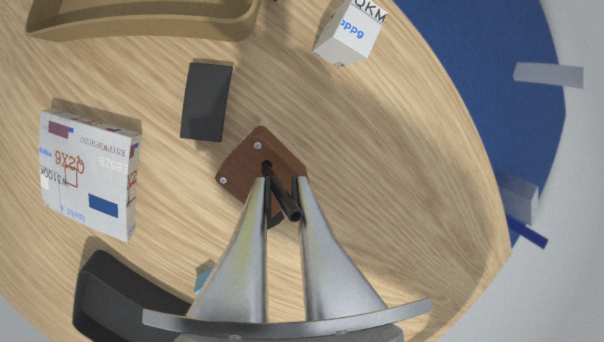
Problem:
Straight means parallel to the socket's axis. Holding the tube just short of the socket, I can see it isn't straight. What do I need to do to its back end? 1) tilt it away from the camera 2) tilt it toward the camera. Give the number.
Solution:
1
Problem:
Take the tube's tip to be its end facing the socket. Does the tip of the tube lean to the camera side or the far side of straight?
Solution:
It leans to the far side, by 3°.
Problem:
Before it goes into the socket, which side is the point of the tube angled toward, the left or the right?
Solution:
It's angled toward the left.
